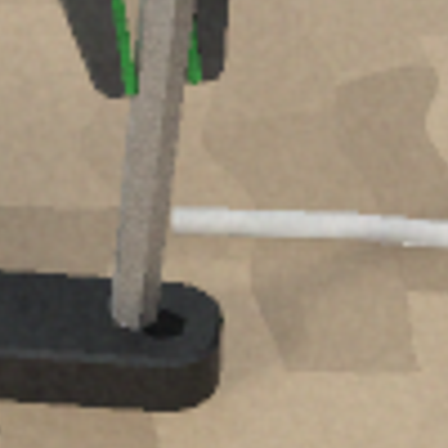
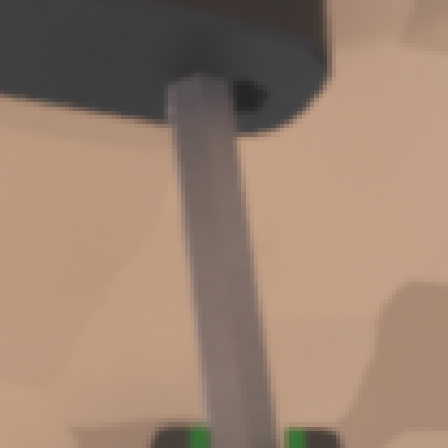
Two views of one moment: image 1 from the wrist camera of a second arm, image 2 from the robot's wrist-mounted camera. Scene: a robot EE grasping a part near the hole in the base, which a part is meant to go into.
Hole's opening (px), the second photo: [235, 97]
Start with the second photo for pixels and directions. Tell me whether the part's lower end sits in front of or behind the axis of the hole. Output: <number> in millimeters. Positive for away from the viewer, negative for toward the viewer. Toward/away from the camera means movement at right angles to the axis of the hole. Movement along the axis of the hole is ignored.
-2.8
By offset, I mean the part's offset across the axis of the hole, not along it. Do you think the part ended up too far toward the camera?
Yes
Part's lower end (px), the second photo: [197, 88]
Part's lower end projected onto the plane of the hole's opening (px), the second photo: [197, 85]
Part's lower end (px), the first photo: [132, 317]
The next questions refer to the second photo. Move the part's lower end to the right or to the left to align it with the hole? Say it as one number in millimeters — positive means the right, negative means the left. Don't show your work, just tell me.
4.3
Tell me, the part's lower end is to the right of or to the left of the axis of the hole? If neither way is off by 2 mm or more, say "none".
Left
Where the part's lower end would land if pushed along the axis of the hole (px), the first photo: [132, 319]
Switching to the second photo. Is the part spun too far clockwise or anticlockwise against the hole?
anticlockwise
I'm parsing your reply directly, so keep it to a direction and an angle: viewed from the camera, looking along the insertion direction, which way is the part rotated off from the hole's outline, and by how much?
counterclockwise 19°
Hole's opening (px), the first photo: [162, 324]
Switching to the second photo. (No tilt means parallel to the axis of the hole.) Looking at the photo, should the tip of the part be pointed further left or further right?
It should be pointed further right.
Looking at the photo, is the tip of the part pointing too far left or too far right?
It's pointing too far left.
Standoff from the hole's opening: 0.5 mm
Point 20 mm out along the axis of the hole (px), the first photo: [163, 221]
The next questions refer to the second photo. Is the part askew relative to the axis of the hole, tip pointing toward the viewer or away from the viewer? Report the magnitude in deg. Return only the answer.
2° toward
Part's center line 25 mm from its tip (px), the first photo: [146, 188]
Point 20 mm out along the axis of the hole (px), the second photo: [242, 249]
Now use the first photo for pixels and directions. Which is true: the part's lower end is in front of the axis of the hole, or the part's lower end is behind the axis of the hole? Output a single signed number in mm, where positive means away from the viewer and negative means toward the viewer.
1.4
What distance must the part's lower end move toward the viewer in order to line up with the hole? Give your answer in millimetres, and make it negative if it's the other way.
1.4
